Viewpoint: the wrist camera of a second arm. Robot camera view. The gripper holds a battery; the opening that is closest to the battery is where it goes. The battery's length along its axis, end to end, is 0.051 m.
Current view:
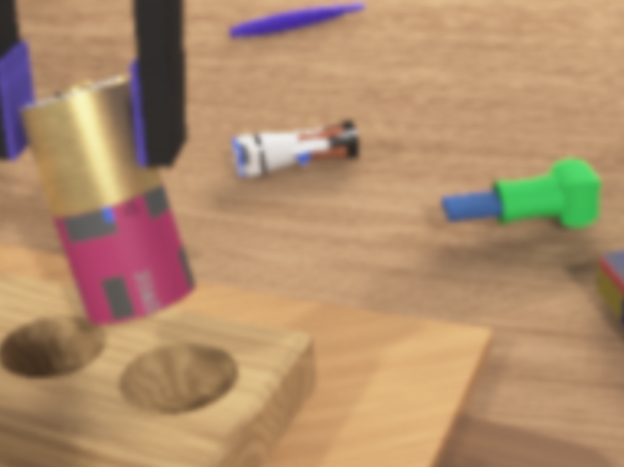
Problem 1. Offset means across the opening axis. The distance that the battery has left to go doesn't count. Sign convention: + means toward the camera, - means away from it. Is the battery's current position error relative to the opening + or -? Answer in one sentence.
The error is -.
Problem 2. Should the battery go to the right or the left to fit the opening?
It should go to the right.
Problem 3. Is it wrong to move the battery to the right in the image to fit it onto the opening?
No
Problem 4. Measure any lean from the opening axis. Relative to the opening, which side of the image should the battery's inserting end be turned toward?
Left
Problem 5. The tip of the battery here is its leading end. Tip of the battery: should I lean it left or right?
Left.
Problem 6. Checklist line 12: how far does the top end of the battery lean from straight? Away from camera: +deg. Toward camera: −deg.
17.4°
